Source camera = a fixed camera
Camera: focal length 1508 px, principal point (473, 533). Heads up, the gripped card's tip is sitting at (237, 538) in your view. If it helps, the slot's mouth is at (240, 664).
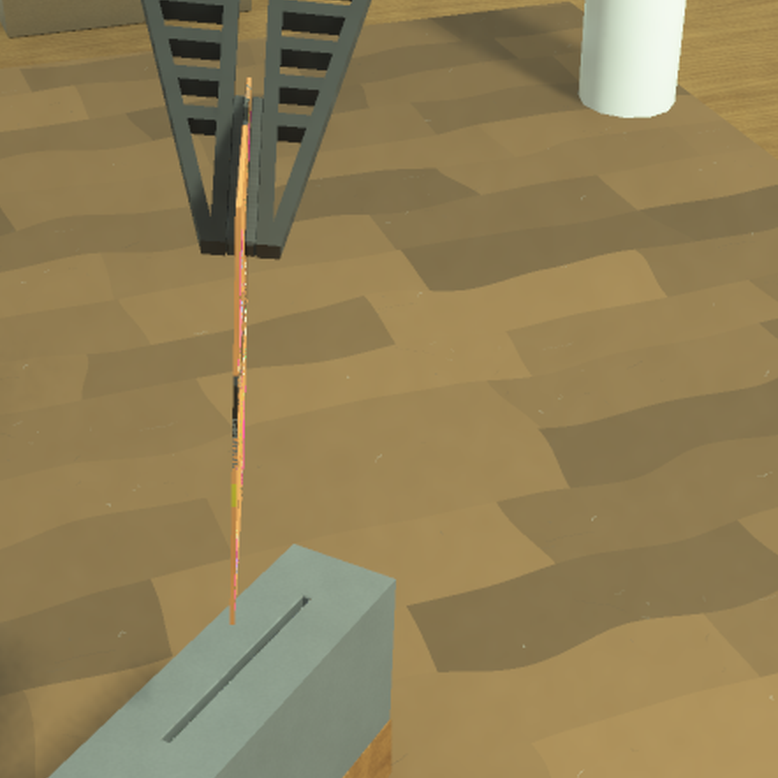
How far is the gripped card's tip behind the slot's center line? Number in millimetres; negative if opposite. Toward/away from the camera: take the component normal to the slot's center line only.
0.3
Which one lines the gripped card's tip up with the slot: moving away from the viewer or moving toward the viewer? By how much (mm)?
Toward, 0.3 mm
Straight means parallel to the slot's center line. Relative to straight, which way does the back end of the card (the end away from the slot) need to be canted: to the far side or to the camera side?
Far side
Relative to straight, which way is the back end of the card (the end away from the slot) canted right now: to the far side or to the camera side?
Camera side
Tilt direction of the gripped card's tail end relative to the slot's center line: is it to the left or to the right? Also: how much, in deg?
Right, 2°
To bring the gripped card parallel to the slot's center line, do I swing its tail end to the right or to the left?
Left
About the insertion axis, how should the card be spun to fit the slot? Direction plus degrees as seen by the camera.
CW 31°
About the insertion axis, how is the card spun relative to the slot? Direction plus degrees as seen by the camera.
CCW 31°
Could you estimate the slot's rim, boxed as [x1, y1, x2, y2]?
[162, 596, 309, 740]
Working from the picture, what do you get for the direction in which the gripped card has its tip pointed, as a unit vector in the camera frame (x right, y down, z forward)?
[-0.11, 0.79, 0.60]
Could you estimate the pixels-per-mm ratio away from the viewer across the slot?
3.0
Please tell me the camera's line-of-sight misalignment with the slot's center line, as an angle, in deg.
50°
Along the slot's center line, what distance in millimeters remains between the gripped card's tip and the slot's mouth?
32.9 mm
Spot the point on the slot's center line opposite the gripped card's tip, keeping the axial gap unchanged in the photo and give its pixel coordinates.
(236, 539)
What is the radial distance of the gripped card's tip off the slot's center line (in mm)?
0.4 mm
